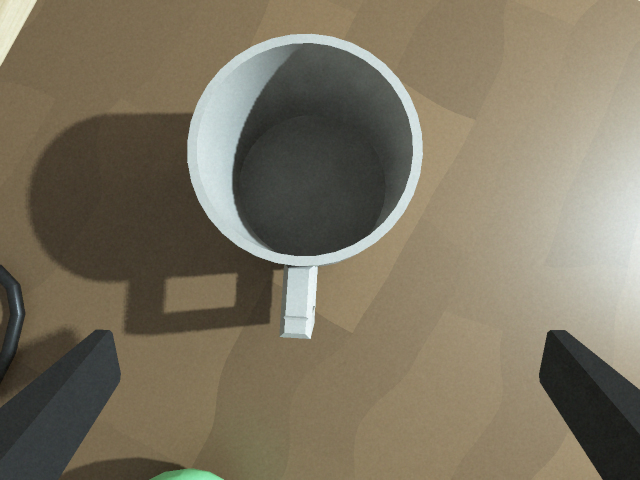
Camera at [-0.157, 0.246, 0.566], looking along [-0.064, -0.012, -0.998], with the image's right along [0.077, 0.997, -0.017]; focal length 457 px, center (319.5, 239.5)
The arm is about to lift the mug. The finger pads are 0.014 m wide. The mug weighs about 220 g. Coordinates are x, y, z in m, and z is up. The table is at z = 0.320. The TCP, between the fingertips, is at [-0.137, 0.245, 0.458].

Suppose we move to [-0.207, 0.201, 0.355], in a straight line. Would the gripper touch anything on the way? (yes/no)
yes

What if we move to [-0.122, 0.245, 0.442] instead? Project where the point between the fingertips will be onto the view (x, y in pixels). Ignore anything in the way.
[332, 401]

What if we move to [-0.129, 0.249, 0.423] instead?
[345, 357]

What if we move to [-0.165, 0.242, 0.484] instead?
[300, 223]

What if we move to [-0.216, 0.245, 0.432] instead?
[307, 71]
